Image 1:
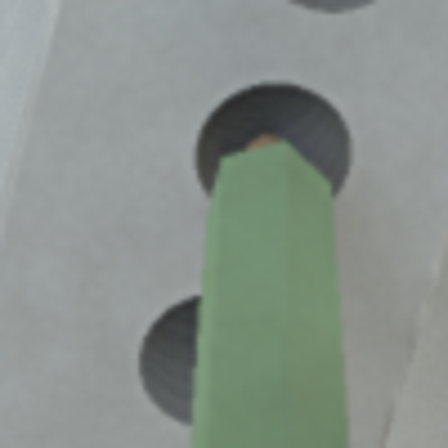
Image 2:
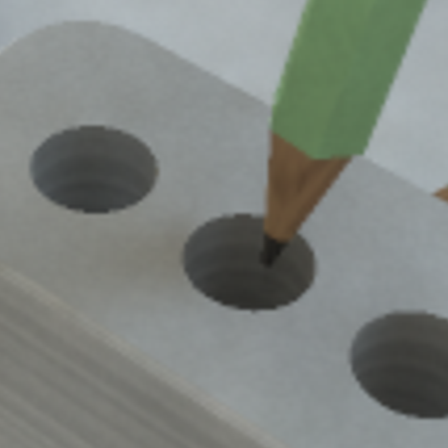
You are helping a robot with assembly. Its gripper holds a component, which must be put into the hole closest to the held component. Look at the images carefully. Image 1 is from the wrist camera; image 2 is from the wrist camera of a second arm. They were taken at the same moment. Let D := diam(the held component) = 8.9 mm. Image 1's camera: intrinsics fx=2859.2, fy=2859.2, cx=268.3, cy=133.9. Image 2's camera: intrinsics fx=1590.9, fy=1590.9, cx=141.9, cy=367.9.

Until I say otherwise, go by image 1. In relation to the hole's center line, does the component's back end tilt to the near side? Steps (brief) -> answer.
If it were straight, the component would be seen about 24° from end-on
It's seen about 16° from end-on
Its back end leans 24 - 16 = 8° to the near side, so its leading end points to the far side
Answer: Yes
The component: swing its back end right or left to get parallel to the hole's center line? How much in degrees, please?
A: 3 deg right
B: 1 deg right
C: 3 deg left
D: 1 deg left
A
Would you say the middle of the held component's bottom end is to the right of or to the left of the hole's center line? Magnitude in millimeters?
0.1 mm left
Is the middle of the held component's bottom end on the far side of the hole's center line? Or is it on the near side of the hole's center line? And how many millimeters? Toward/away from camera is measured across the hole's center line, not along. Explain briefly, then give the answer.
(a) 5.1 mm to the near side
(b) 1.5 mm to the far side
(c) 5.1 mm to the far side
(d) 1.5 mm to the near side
Image 1: leading end at [268, 138], hole at [273, 155]
Image 2: leading end at [267, 262], hole at [249, 261]
Let g be the gap along the axis, d the offset away from image 1's camera, and s the offset to the right in image 1
s ≈ -0.1 mm
In image 1 it looks -1.3 mm out along the axis: 0.41 g + 0.91 d = -1.3
In image 2 it looks 0.1 mm out along the axis: 0.71 g + 0.06 d - 0.71 s = 0.1
Solving: g = 0.2 mm, d = -1.5 mm
Answer: d
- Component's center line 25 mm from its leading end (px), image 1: [268, 244]
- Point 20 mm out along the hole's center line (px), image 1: [298, 275]
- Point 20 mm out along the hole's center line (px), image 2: [276, 78]
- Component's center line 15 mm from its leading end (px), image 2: [316, 129]
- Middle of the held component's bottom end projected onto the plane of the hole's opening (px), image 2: [266, 264]
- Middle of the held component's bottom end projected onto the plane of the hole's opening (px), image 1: [268, 137]
